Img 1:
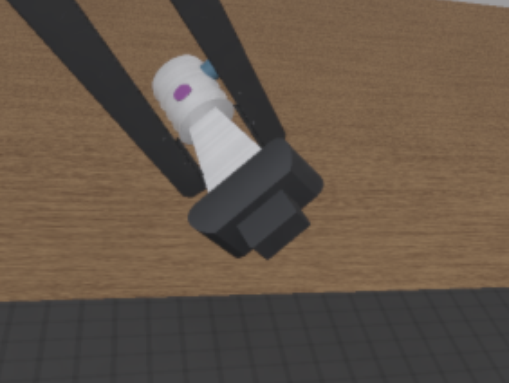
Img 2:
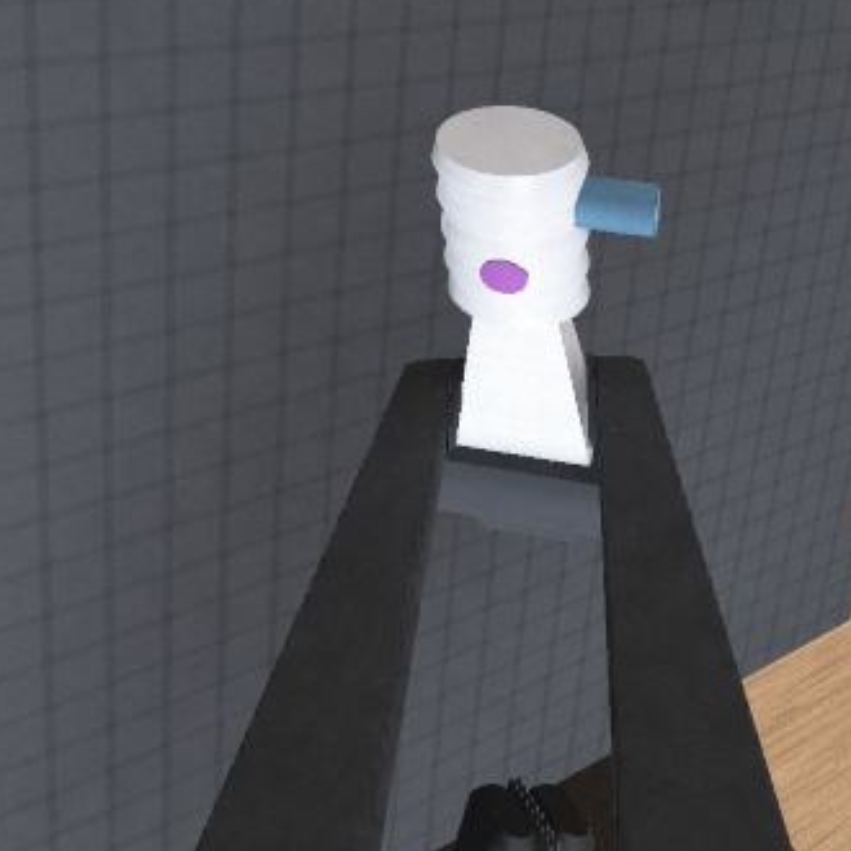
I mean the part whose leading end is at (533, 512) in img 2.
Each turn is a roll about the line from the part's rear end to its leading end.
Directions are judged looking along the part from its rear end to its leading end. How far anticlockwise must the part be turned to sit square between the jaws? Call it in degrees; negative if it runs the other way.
10.9
